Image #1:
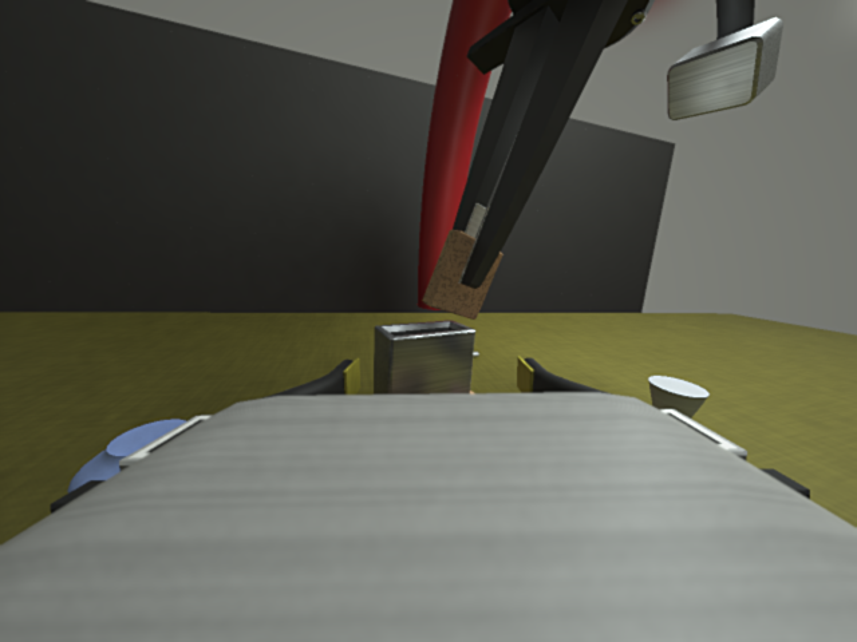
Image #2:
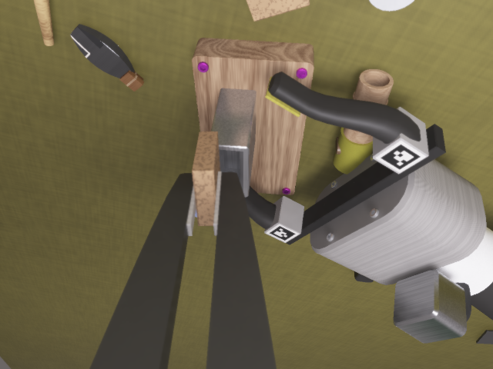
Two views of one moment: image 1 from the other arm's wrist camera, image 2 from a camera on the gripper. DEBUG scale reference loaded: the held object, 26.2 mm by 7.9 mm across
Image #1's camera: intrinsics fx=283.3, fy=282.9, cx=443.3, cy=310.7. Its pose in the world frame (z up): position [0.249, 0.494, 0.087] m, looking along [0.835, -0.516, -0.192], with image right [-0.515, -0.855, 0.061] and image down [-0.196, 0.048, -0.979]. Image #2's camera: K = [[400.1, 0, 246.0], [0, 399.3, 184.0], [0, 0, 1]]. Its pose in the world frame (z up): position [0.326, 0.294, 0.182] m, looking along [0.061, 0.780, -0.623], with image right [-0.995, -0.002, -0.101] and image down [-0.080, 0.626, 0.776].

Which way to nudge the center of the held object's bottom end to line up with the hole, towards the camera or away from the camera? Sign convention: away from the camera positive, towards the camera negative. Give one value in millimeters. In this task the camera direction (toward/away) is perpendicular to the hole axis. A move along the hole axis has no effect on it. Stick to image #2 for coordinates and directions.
14.1
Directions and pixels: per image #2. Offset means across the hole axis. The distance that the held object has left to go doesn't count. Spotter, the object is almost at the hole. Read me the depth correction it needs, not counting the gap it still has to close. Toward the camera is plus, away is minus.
-14.1 mm
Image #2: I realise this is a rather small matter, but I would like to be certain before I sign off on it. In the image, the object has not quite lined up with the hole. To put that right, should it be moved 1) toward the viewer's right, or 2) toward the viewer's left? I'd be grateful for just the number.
1
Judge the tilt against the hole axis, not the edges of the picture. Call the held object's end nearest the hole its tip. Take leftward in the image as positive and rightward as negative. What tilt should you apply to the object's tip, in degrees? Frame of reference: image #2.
-3.2°
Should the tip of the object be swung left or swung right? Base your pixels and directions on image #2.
It should be swung right.
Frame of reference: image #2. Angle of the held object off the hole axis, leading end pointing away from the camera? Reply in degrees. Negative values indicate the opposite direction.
18.1
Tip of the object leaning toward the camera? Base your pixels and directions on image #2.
No
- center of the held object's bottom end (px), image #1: (449, 311)
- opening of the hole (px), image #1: (425, 327)
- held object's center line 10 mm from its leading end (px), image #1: (457, 290)
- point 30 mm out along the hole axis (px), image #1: (429, 252)
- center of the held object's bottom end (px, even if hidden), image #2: (210, 157)
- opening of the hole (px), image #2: (229, 173)
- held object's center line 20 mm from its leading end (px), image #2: (207, 181)
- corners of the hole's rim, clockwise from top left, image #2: (217, 152), (239, 153), (239, 191), (220, 190)
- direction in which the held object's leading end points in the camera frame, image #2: [-0.01, -0.56, 0.83]
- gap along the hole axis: 4.5 mm
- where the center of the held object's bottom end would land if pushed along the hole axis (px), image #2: (212, 149)
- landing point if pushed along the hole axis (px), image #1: (449, 321)
